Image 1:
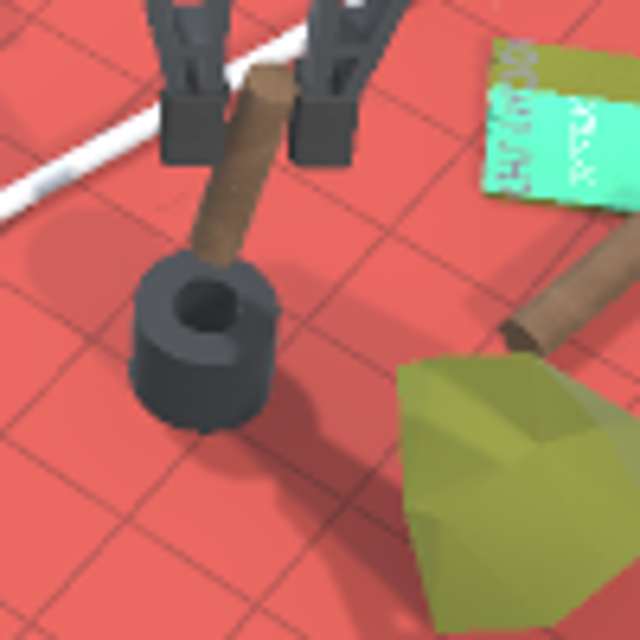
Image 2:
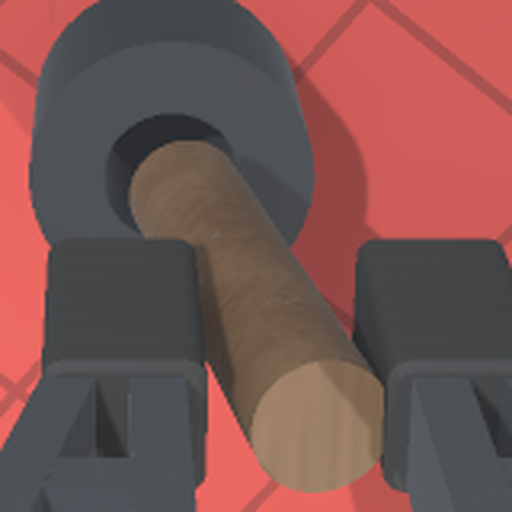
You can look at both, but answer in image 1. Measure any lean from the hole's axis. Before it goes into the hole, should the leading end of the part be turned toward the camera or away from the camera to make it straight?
away

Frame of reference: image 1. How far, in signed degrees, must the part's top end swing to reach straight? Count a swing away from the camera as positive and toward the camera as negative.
-2°

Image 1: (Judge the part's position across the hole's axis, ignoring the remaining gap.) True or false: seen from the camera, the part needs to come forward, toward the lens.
True

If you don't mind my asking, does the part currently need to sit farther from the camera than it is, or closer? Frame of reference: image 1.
closer

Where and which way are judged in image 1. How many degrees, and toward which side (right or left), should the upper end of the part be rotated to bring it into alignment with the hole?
10° to the left

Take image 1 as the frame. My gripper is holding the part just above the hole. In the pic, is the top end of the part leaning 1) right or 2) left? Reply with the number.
1

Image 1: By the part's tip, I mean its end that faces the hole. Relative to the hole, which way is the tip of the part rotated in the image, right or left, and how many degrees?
Left, 10 degrees
